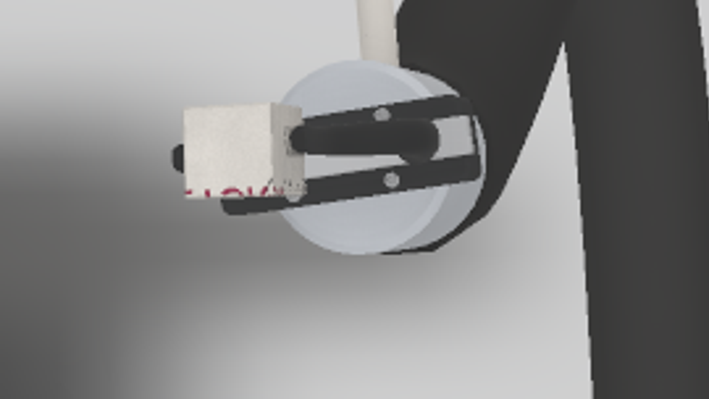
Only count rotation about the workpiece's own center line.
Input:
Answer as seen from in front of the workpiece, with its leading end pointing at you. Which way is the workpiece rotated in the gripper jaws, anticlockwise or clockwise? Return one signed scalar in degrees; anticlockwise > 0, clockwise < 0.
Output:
-6
